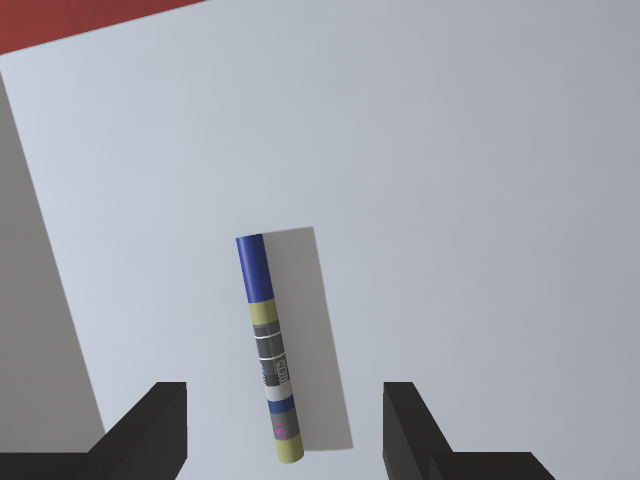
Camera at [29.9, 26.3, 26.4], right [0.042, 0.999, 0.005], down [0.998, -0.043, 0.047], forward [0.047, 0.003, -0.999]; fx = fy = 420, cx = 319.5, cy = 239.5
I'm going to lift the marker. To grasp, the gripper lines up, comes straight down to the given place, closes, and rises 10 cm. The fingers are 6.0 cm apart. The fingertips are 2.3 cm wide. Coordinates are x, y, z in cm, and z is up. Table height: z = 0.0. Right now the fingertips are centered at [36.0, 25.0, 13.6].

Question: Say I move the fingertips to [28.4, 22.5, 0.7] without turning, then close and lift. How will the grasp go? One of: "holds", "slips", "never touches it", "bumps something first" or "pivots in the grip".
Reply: never touches it

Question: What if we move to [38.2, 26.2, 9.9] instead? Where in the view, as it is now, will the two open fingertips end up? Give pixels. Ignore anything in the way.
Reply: [249, 427] and [399, 426]

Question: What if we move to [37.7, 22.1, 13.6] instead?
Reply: [98, 475] and [290, 475]
